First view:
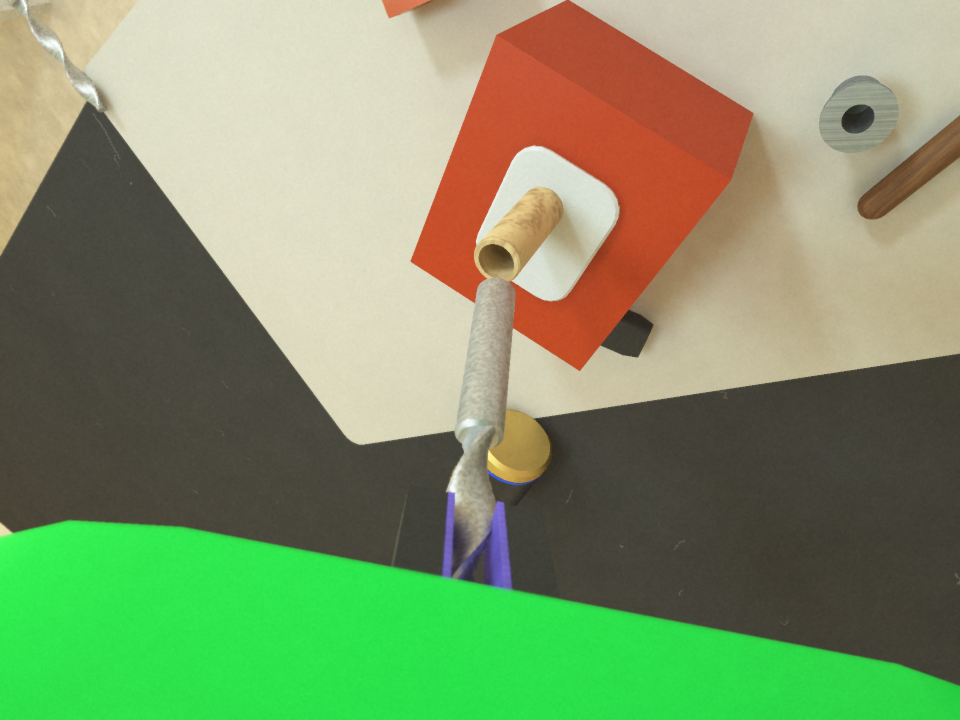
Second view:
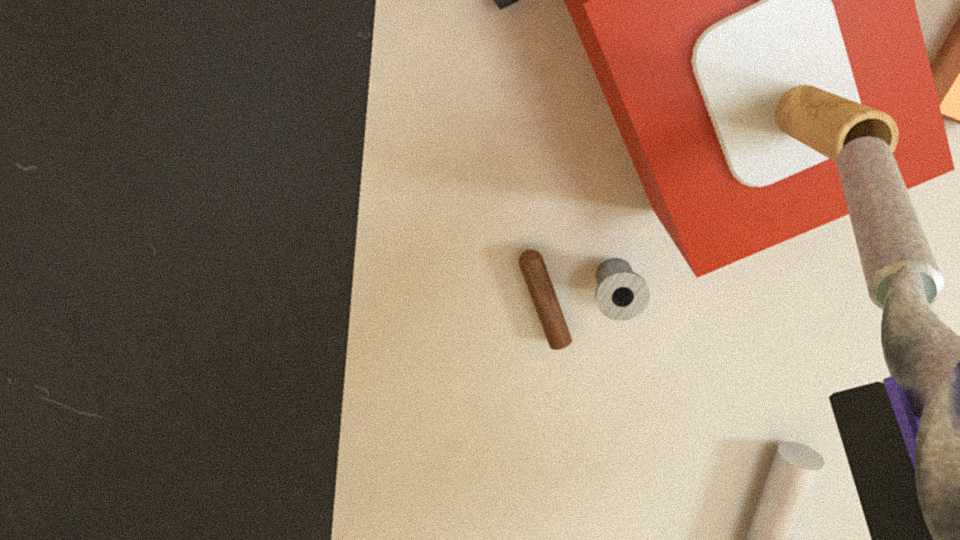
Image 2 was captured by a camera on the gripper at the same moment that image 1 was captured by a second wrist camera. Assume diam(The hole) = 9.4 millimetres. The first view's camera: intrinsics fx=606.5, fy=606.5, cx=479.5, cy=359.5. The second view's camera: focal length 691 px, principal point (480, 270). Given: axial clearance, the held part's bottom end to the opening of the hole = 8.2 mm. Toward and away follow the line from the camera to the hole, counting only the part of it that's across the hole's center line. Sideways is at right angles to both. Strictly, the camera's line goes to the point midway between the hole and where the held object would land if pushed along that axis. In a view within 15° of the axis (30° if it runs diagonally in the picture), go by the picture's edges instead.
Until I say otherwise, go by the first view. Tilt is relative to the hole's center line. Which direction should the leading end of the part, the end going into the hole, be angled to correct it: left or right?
right
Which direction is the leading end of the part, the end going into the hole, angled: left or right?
left
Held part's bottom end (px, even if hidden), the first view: (496, 291)
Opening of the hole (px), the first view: (496, 261)
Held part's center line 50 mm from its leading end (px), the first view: (475, 464)
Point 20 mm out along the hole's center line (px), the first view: (460, 303)
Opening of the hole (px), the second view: (867, 142)
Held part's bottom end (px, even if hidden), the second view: (863, 157)
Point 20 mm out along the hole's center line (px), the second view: (924, 168)
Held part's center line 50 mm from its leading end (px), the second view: (914, 317)
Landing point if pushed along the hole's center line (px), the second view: (843, 147)
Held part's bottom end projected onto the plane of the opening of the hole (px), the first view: (509, 274)
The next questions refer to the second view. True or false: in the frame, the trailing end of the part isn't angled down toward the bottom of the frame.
False
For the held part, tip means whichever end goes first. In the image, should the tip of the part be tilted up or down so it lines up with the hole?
down
